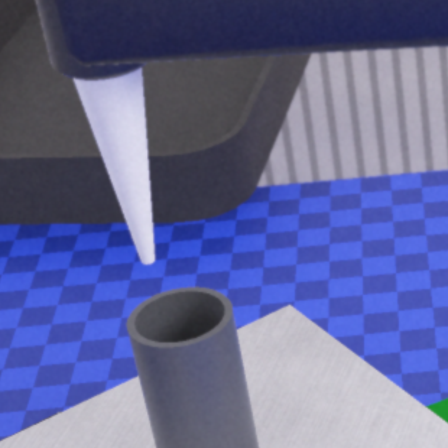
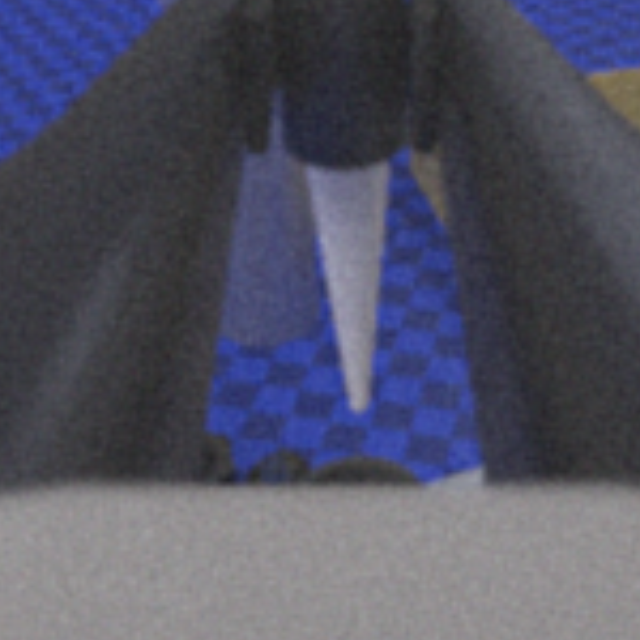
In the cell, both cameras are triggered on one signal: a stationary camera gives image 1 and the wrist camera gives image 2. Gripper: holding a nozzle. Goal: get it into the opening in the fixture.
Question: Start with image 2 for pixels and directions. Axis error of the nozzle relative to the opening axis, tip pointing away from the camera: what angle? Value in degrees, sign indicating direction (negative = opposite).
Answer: 0.4
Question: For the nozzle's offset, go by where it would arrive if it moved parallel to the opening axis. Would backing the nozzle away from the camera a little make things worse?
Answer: Yes
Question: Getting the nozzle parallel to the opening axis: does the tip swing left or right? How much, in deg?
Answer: 1.3° left
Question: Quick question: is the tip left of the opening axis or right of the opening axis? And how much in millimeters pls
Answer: 0.1 mm right
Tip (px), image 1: (148, 260)
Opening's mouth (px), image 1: (179, 316)
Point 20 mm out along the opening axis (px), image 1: (158, 218)
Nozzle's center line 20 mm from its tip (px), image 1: (125, 157)
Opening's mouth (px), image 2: (360, 504)
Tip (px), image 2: (359, 405)
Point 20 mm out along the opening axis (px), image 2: (357, 369)
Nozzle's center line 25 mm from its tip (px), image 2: (351, 232)
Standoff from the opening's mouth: 12.3 mm
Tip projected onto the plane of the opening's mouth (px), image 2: (361, 486)
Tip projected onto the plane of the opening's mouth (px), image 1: (161, 320)
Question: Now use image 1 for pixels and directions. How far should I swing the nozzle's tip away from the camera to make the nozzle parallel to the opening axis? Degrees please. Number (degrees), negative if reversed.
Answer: -1.3
